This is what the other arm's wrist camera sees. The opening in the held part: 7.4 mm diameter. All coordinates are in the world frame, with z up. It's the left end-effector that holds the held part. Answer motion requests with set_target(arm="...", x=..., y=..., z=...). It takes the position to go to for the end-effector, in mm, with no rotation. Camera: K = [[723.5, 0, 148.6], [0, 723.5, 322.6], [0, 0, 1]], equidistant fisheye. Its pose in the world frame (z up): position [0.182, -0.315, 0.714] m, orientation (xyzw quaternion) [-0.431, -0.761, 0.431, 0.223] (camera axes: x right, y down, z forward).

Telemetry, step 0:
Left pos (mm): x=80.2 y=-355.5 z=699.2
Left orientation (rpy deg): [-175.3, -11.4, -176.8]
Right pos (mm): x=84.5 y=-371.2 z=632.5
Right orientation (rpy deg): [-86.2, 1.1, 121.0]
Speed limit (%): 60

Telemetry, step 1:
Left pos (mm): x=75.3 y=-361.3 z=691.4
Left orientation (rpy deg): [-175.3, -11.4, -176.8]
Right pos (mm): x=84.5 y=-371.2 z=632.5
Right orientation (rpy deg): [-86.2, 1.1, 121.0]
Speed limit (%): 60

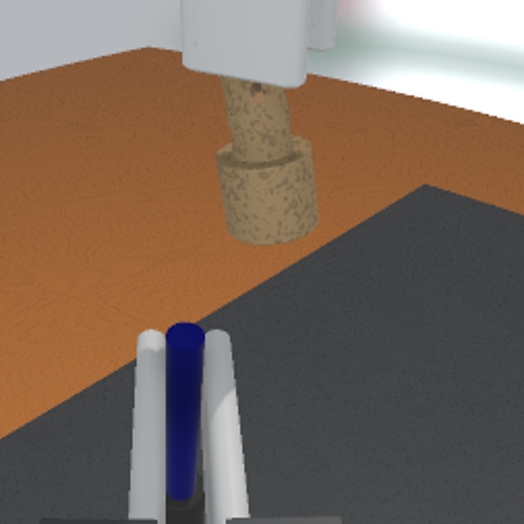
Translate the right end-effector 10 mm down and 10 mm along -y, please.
set_target(arm="right", x=84.5, y=-381.2, z=622.5)
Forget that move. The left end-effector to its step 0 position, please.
set_target(arm="left", x=80.2, y=-355.5, z=699.2)
